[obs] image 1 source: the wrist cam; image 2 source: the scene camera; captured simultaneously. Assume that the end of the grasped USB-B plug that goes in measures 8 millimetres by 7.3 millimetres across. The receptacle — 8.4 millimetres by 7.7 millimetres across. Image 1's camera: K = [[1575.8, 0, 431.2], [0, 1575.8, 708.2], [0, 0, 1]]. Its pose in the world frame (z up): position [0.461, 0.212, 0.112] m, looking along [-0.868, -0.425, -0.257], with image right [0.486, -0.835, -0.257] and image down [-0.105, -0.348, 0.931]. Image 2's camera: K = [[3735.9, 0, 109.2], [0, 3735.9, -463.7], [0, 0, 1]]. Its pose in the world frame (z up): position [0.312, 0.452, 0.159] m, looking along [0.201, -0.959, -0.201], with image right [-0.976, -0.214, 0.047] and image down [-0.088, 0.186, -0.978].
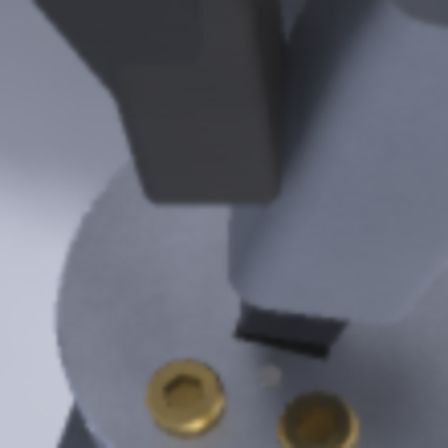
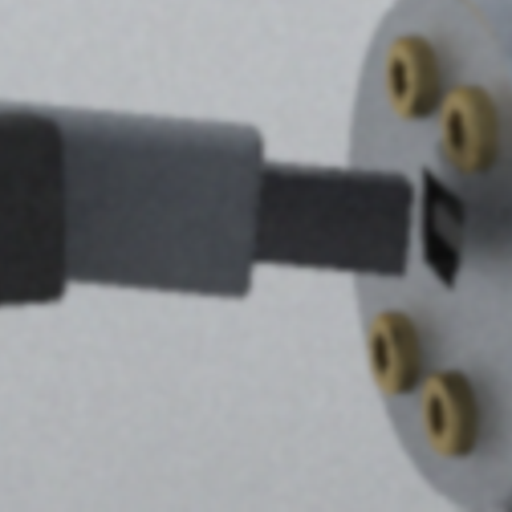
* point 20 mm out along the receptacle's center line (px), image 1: (268, 172)
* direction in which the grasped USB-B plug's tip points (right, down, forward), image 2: [1.00, 0.10, -0.01]
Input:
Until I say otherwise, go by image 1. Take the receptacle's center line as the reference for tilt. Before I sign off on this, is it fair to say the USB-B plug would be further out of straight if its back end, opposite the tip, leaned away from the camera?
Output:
No
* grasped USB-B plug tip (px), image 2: (407, 226)
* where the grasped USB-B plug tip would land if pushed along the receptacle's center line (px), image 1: (290, 316)
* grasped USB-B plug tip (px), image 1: (287, 299)
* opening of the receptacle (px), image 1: (291, 310)
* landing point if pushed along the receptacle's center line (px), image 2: (441, 223)
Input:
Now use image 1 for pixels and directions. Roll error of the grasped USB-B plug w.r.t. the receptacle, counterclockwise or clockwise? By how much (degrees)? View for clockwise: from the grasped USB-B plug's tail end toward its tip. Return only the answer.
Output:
counterclockwise, 15°
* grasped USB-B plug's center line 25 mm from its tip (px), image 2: (88, 195)
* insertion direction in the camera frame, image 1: [0.00, 0.27, 0.96]
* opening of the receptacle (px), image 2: (440, 231)
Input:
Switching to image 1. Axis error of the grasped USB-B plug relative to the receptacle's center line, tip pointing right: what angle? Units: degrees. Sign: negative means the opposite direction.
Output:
-16
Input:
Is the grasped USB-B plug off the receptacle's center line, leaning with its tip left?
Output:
yes
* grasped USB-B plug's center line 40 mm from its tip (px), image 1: (433, 54)
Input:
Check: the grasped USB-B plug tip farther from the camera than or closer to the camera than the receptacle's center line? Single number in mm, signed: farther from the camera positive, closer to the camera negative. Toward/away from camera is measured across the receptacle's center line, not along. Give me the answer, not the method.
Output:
-0.6
